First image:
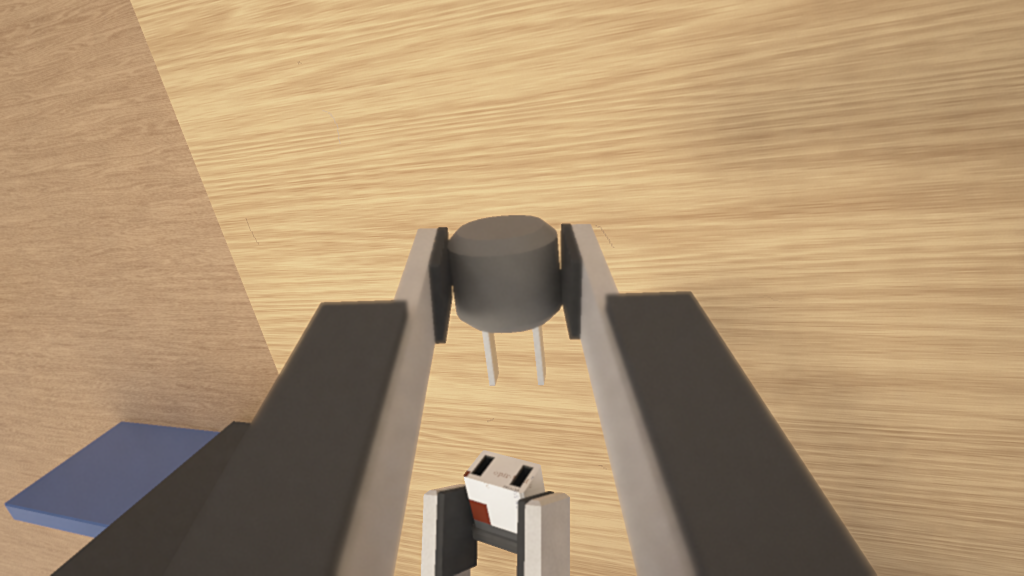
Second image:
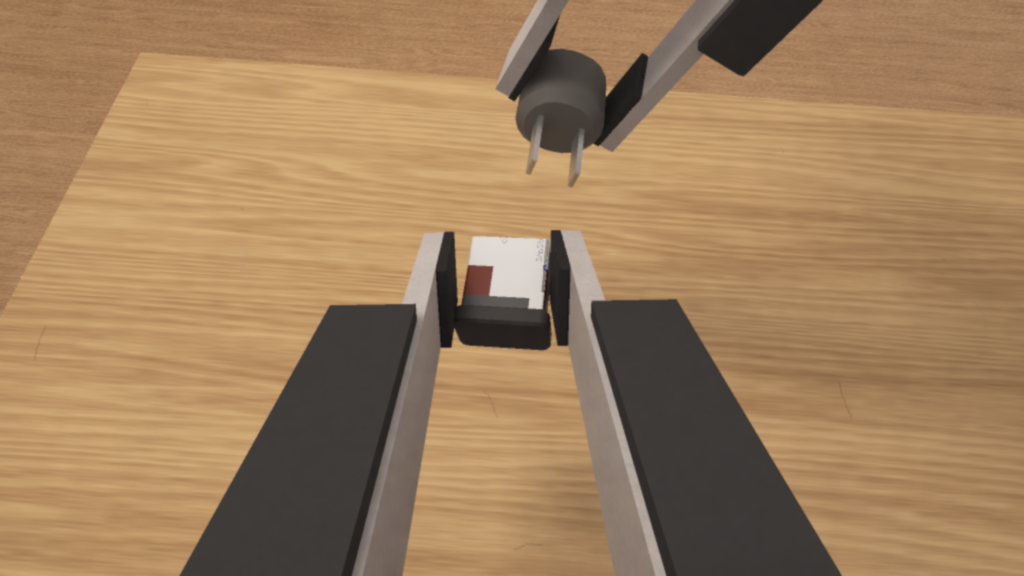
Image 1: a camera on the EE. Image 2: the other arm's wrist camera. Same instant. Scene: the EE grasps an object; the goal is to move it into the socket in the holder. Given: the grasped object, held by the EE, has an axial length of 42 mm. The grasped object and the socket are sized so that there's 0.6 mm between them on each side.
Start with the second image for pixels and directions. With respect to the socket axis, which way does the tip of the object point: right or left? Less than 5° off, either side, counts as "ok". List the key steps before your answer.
Tip at (552, 174)
30 mm back along its center line: (561, 103)
If it were straight, that would be at (560, 97)
The difference has a component of 2.0 px right
At about 3.28 px/mm, that's 2.0 / 3.28 = 0.6 mm
Its tail end leans asin(0.6 / 30) = 1° that way, so its tip points left
Answer: ok

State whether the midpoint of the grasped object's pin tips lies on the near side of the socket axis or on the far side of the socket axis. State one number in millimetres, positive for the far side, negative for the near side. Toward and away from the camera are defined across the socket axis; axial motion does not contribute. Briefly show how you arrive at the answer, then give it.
The second image: tip at (552, 174), socket at (513, 250)
The first image: tip at (518, 380), socket at (502, 470)
Let g be the gap along the axis, d the offset away from the second image's camera, and s the offset to the right in the second image
s ≈ 8.1 mm
In the second image it looks 22.6 mm out along the axis: 0.85 g - 0.53 d + 0.02 s = 22.6
In the first image it looks 21.3 mm out along the axis: 0.75 g + 0.57 d - 0.33 s = 21.3
Solving: g = 28.9 mm, d = 4.0 mm
Answer: +4.0

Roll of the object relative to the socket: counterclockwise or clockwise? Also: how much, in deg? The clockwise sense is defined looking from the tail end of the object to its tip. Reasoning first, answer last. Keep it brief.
Across its tip, its midline runs from (528, 167) to (576, 181)
Matched to the socket, that would run from (527, 173) to (577, 175)
So it's rolled about 21° counterclockwise
Answer: counterclockwise, 21°

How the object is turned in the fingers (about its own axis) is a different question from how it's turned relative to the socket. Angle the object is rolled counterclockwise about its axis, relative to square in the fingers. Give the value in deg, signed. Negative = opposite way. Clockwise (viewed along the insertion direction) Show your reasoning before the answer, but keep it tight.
Across its tip, its midline runs from (528, 167) to (576, 181)
Square in the fingers, that would run from (530, 164) to (574, 184)
So it's rolled about 9° clockwise
Answer: -9

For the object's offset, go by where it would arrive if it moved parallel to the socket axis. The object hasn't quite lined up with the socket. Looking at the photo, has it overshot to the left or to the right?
It has overshot to the right.

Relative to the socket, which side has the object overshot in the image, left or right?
Right

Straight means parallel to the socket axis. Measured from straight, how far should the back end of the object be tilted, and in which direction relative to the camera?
4°, toward the camera
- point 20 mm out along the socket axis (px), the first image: (490, 413)
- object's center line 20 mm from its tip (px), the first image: (510, 310)
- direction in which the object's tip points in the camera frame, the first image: [0.10, 0.92, 0.38]
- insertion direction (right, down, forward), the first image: [0.15, 0.89, 0.43]
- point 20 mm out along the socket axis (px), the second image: (521, 188)
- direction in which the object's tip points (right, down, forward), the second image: [-0.13, 0.83, -0.54]
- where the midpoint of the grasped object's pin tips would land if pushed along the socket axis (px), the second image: (543, 262)
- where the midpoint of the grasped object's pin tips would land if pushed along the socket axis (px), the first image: (533, 465)
